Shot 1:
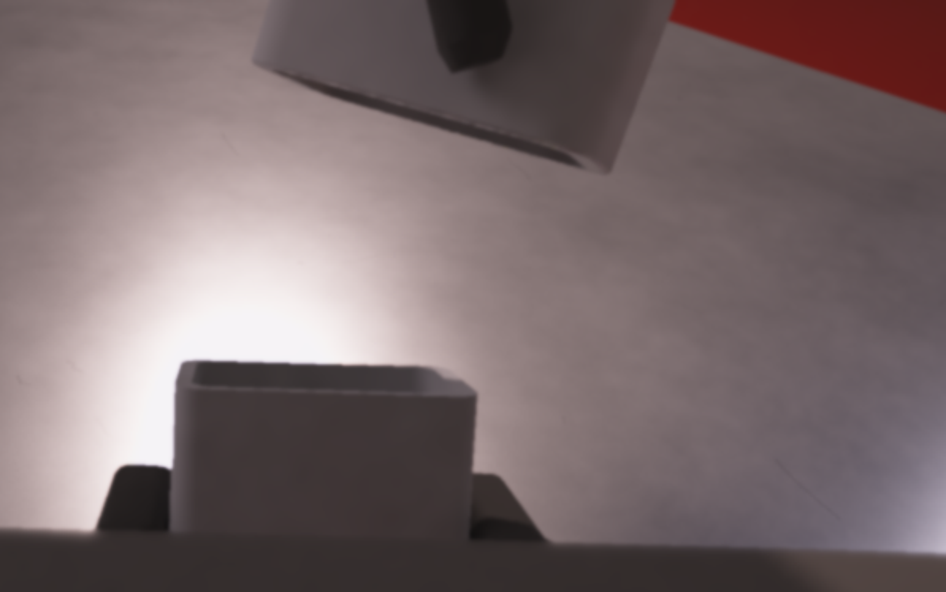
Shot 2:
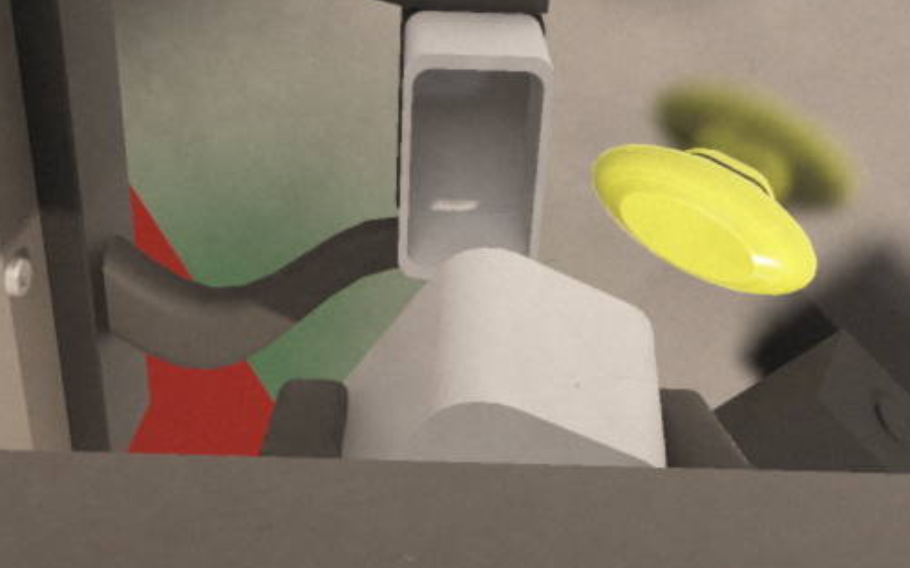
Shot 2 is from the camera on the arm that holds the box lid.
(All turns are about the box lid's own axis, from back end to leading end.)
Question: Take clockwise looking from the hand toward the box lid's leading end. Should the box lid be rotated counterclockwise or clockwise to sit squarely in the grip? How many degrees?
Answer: counterclockwise, 27°
